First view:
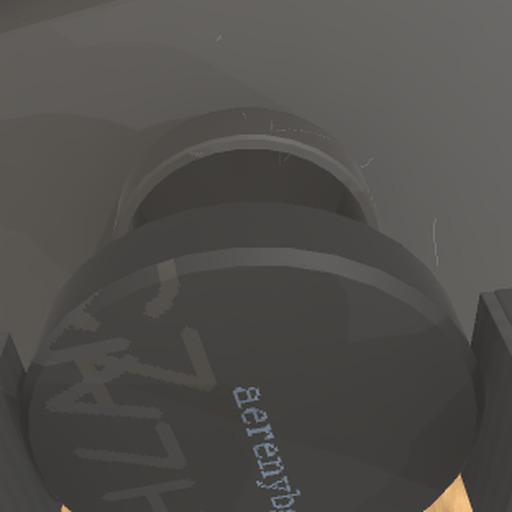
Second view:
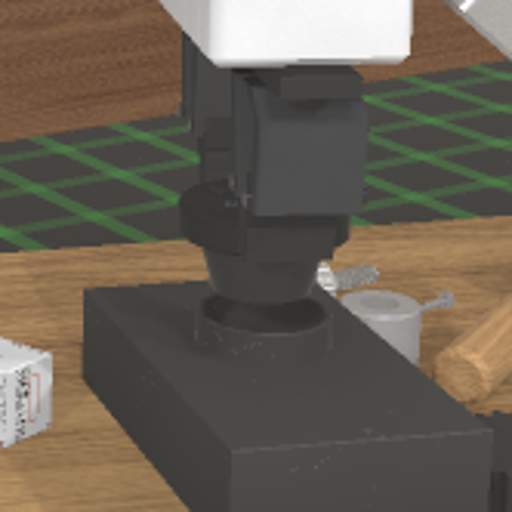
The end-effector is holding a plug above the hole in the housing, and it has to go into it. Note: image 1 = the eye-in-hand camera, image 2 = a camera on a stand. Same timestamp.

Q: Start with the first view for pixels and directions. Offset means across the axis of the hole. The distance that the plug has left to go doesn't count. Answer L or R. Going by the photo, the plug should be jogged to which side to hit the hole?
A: R
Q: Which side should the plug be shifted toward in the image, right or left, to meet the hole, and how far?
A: Right, 1 mm
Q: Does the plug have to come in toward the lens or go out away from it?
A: in
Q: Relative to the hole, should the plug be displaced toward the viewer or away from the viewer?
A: Toward the viewer
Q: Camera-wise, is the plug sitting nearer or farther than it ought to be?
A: farther
